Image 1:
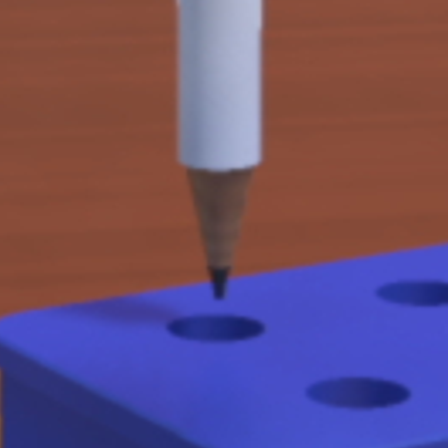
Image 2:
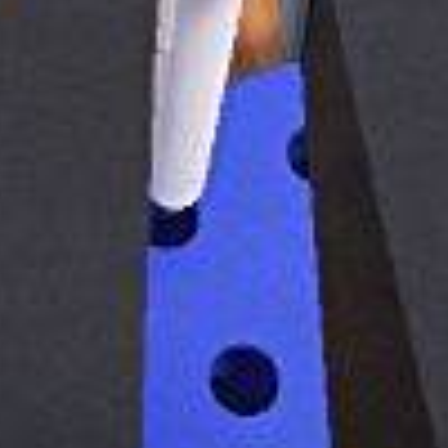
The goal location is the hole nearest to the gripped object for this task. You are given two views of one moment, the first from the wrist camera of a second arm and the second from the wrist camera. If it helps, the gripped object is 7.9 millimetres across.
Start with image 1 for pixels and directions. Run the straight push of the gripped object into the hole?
Yes. It's lined up and straight, so slide it straight in.
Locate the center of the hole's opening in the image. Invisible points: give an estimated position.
(216, 328)
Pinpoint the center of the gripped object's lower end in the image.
(218, 298)
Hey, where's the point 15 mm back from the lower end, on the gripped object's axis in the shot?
(218, 149)
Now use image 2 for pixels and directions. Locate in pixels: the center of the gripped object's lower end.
(169, 213)
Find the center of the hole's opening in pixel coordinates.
(166, 216)
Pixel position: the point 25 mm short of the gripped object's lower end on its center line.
(179, 150)
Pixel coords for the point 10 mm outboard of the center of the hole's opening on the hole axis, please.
(170, 193)
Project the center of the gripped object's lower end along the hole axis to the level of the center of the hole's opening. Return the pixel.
(168, 220)
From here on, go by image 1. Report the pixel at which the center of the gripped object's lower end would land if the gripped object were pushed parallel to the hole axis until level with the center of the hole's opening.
(218, 329)
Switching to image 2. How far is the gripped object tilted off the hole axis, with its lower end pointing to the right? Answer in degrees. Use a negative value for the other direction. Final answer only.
0
